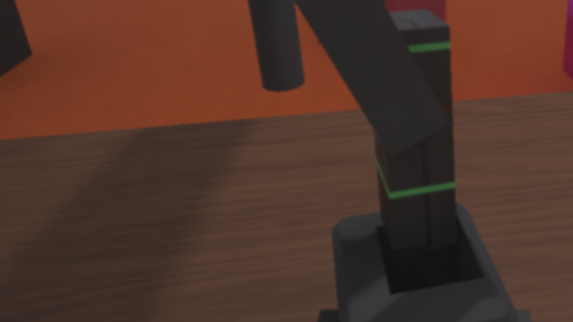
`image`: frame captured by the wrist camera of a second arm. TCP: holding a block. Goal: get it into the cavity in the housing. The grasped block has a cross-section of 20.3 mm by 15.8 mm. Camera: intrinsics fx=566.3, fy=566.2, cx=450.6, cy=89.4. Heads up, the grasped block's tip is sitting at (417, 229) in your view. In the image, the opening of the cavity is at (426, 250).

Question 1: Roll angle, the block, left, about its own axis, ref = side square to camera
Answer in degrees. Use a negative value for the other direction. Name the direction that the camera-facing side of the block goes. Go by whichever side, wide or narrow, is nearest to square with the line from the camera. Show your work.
Across its tip, its midline runs from (387, 235) to (446, 224)
Square to the camera, that would run from (386, 232) to (447, 227)
So it's rolled about 11° right
Answer: -11
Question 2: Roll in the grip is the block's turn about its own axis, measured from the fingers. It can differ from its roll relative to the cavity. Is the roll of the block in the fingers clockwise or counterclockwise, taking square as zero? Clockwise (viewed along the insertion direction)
Counterclockwise
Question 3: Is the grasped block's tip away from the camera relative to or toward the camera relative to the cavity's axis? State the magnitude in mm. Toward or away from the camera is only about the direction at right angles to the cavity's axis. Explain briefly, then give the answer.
Tip at (417, 229), cavity at (426, 250)
Gap along the axis ≈ 0.7 mm
Pushed straight in, it lands at (417, 231)
Its miss has a component of 19.0 px away from the camera
Scale that way ≈ 2.42 px/mm
Offset = 19.0 / 2.42 = 7.9 mm
Answer: Away, 7.9 mm
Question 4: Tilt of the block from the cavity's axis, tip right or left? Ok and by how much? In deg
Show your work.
Tip at (417, 229)
50 mm back along its center line: (405, 43)
If it were straight, that would be at (408, 46)
The difference has a component of 2.2 px left
At about 4.36 px/mm, that's 2.2 / 4.36 = 0.5 mm
Its tail end leans asin(0.5 / 50) = 1° that way, so its tip points right
Answer: Right, 1°
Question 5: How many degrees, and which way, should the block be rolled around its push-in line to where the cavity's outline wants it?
3° clockwise.
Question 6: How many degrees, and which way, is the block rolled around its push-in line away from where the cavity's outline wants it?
3° counterclockwise.
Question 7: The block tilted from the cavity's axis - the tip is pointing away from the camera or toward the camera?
Toward
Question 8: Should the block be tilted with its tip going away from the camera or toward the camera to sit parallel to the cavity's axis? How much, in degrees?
Away, 3°
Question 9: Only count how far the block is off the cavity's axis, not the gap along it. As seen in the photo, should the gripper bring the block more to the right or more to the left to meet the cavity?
It should bring it more to the right.
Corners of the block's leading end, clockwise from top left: (380, 215), (436, 205), (457, 245), (394, 257)
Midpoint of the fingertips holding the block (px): (413, 119)
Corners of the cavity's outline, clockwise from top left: (375, 226), (456, 213), (485, 277), (389, 295)
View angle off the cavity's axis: 52°
